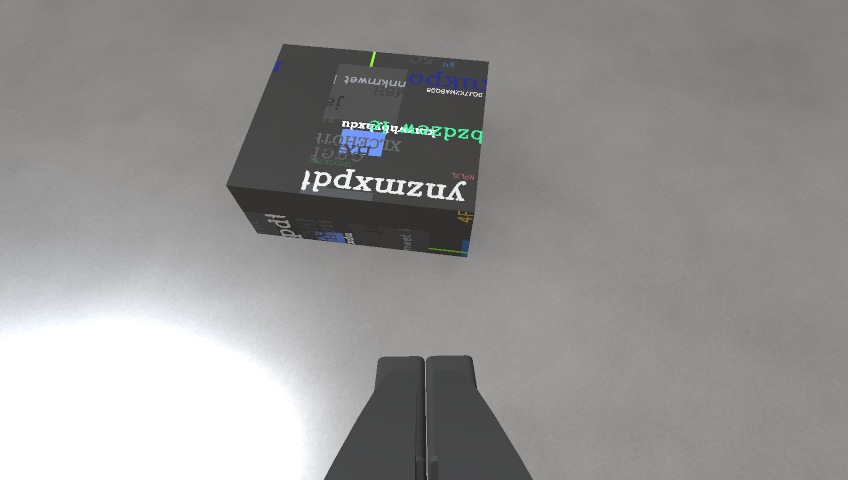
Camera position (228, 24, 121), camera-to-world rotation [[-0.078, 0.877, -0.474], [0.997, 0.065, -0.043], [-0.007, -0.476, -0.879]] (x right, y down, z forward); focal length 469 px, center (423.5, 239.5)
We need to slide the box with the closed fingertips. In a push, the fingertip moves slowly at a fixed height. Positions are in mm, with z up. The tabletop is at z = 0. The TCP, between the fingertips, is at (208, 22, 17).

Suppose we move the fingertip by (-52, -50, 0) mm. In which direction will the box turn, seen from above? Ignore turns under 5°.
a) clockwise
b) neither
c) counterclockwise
a

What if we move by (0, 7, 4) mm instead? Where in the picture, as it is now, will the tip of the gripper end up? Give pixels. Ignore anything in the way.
(459, 386)

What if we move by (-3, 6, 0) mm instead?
(455, 376)

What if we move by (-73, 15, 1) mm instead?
(498, 130)

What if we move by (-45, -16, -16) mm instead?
(384, 235)

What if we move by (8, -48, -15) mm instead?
(224, 417)
